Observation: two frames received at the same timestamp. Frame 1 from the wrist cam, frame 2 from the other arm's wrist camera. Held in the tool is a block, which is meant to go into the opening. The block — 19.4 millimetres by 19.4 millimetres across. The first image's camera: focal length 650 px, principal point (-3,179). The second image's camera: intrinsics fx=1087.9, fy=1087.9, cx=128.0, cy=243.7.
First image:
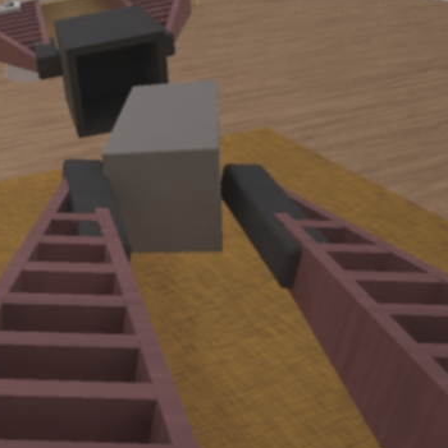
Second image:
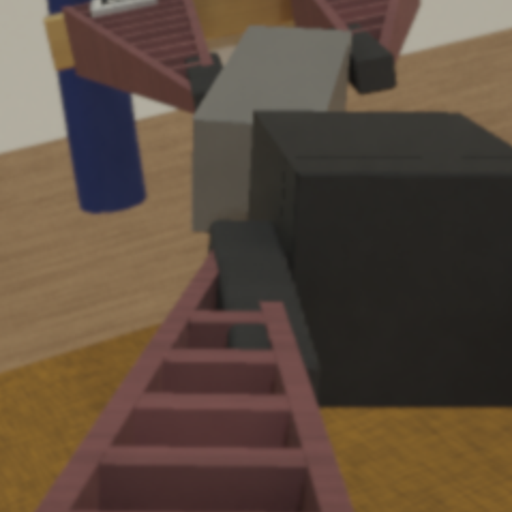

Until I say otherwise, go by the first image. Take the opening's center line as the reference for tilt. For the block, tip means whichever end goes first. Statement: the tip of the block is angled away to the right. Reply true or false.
true

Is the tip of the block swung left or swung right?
It's swung right.

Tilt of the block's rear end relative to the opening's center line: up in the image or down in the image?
up

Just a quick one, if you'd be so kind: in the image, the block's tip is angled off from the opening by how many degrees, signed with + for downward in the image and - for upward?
+6°

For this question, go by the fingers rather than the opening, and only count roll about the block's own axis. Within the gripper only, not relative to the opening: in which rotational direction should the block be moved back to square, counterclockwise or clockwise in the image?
Clockwise

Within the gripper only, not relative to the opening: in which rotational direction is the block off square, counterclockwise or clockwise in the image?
Counterclockwise

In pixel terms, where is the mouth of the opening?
(120,86)

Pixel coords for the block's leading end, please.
(176,121)

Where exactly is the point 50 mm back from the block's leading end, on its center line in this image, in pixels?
(162,200)

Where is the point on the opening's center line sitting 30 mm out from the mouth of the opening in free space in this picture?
(144,130)

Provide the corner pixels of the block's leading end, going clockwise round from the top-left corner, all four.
(133,86), (216,79), (220,157), (139,160)

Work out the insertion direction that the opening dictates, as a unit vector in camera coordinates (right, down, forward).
[-0.02, -0.47, 0.88]

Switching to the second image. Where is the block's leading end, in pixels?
(253,182)

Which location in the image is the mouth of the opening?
(348,210)

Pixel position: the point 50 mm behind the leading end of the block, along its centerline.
(296,79)

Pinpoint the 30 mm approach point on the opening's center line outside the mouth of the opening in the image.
(305,156)

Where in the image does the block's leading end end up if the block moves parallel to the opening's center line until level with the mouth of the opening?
(278,228)

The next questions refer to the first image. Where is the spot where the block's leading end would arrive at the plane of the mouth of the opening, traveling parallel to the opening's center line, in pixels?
(154,88)

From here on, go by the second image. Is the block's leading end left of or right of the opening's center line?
left

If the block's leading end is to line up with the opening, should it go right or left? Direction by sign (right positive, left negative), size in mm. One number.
9.2

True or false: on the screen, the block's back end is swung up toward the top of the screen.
True

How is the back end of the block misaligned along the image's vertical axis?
Tilted up
